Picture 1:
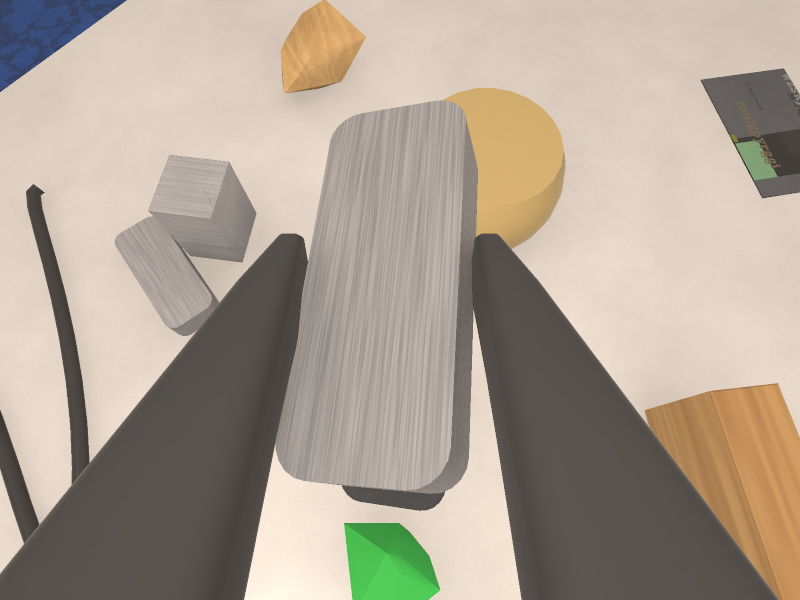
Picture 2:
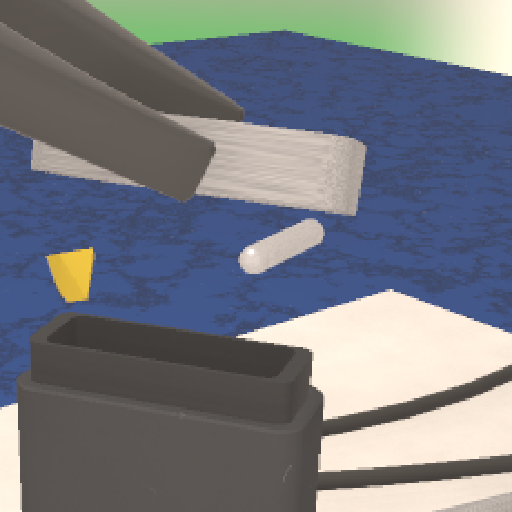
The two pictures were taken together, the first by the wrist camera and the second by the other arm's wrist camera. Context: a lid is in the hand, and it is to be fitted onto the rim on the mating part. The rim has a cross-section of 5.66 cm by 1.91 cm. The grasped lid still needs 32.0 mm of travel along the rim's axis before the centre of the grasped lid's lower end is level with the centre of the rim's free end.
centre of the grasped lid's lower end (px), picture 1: (404, 299)
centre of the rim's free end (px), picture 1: (407, 364)
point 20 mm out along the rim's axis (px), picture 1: (409, 340)
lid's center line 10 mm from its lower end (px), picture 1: (386, 274)
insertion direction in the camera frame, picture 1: [0.00, 0.36, 0.93]
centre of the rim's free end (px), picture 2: (170, 345)
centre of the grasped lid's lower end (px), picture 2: (194, 192)
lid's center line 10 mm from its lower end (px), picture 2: (201, 140)
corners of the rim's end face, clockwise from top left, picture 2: (24, 340), (64, 310), (315, 349), (290, 384)
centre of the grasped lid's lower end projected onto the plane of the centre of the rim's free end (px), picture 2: (190, 345)
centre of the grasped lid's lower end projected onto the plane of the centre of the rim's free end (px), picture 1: (403, 347)
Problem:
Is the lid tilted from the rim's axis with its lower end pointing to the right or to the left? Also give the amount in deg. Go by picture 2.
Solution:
left, 6.4°
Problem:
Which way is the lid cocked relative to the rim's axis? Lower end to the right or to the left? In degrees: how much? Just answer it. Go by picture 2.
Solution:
left, 6.4°
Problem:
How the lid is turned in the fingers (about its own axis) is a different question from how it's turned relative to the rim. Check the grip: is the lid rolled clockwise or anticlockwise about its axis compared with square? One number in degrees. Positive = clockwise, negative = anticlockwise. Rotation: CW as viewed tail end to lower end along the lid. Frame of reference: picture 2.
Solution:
+5.4
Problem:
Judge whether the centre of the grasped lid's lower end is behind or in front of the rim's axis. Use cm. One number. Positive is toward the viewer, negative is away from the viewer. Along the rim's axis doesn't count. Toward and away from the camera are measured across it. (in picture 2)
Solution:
0.0
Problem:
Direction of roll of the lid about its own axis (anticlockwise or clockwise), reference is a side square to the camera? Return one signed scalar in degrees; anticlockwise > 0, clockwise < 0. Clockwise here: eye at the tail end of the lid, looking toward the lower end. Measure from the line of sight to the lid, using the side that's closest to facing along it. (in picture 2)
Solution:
-15.7
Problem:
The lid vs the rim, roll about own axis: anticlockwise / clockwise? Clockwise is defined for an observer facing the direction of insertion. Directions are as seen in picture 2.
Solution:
anticlockwise
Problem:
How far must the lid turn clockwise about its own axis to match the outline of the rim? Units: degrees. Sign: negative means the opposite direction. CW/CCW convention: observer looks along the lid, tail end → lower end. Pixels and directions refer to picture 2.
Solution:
+3.0
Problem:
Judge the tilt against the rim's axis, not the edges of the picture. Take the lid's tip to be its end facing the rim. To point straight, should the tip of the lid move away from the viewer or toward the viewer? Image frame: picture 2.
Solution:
away
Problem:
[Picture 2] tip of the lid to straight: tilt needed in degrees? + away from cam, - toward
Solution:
+16.3°
